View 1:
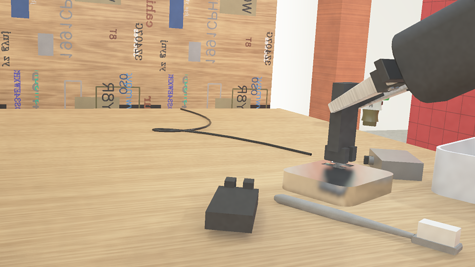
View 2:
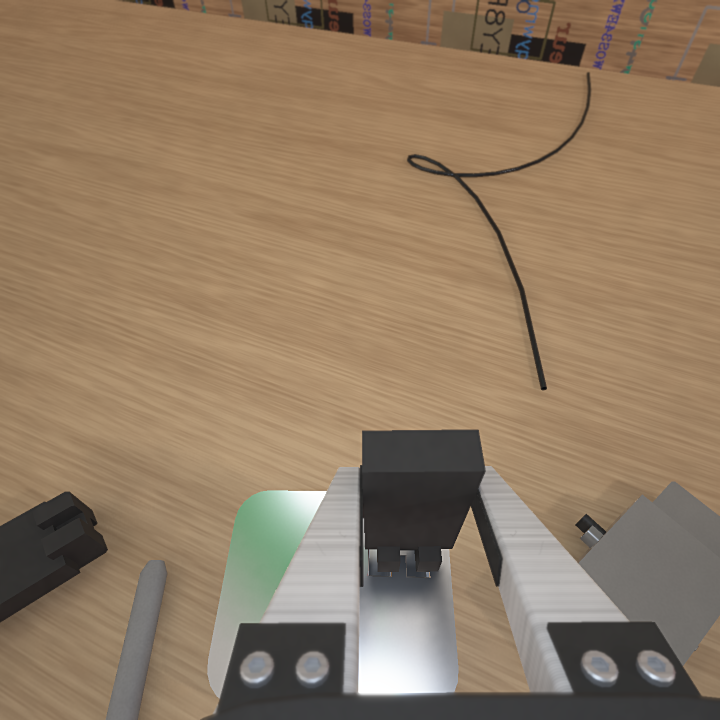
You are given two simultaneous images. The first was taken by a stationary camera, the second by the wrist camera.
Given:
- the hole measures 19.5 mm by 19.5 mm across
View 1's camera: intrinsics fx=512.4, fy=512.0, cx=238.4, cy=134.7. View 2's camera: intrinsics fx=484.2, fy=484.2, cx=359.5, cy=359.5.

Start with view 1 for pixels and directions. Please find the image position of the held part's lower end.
(339, 160)
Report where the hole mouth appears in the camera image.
(337, 164)
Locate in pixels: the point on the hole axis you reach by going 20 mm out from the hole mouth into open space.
(340, 141)
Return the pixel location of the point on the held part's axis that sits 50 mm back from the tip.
(345, 100)
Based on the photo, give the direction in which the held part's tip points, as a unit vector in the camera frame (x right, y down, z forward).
[-0.06, 0.98, 0.17]
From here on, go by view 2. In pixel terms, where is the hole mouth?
(398, 545)
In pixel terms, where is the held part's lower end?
(405, 541)
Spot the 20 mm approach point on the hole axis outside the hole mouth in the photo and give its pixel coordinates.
(401, 524)
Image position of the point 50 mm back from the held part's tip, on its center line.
(417, 477)
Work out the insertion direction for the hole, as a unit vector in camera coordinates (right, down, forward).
[0.02, 0.61, 0.79]
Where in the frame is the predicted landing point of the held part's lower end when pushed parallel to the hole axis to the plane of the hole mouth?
(405, 545)
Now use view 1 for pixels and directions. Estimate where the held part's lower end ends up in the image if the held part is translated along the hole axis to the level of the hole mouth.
(339, 164)
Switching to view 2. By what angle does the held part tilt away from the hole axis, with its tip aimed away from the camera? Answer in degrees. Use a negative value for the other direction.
0.0
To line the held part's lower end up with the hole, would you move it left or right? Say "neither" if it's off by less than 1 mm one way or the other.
Left
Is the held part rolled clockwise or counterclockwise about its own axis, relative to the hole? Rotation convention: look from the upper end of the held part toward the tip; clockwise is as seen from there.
Counterclockwise
